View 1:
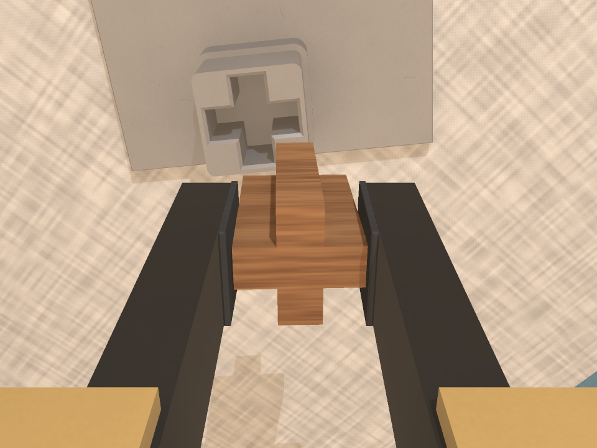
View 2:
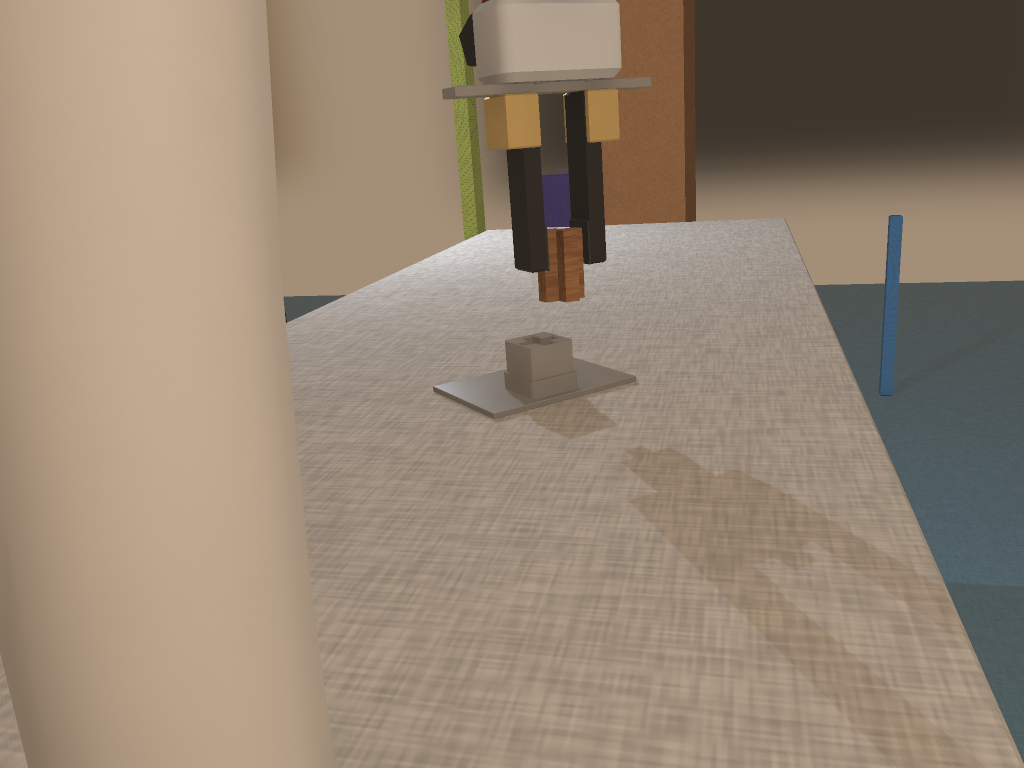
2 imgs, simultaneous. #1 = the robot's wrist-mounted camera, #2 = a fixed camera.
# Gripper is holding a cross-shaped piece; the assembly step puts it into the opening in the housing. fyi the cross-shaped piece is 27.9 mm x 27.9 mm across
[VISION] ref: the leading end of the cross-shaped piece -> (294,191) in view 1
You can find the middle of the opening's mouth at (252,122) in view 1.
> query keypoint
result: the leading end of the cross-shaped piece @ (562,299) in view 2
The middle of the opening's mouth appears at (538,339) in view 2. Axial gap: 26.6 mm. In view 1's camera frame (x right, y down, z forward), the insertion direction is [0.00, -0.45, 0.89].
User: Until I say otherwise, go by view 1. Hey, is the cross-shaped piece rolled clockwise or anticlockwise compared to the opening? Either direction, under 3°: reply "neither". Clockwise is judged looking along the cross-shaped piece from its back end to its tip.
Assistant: clockwise
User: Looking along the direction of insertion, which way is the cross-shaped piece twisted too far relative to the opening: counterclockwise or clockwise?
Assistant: clockwise
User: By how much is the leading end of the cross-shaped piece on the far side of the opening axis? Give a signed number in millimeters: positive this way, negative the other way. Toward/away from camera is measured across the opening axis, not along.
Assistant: 9.8
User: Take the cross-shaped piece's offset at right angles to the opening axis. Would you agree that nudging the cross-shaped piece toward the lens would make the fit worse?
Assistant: No
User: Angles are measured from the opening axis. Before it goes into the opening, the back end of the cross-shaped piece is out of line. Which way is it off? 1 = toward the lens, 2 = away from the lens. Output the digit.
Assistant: 1
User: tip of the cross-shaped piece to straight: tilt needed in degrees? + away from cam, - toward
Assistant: -3°
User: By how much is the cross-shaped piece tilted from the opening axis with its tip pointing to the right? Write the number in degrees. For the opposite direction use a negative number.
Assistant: -1
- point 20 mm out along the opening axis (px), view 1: (247,143)
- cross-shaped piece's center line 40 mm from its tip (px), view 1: (299,259)
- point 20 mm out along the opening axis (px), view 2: (536,309)
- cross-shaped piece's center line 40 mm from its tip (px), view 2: (559,235)
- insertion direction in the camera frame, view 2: [0.07, 0.96, 0.28]
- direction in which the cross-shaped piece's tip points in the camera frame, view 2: [0.06, 0.97, 0.23]
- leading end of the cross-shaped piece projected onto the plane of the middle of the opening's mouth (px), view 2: (564,339)
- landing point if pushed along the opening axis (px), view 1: (295,158)
